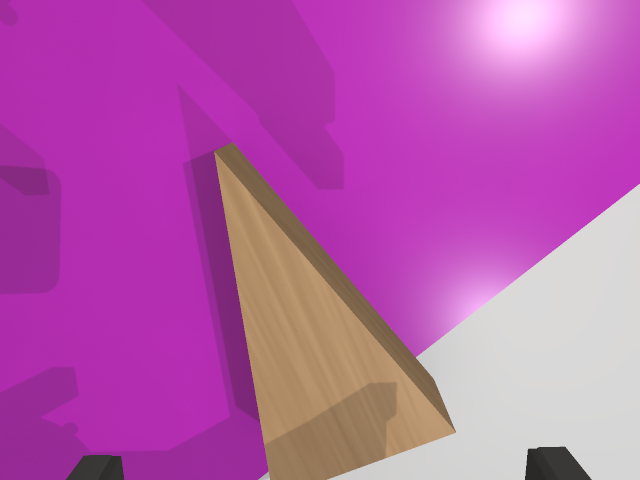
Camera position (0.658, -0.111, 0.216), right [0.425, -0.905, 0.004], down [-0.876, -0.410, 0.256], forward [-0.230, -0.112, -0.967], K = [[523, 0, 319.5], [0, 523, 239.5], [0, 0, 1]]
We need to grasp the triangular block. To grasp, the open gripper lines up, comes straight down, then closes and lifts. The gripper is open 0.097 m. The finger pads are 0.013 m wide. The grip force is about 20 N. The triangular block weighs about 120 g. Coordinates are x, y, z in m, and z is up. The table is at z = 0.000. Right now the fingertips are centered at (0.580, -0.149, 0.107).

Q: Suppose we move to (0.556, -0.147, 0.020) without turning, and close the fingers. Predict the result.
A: A finger hits the triangular block on the way in.
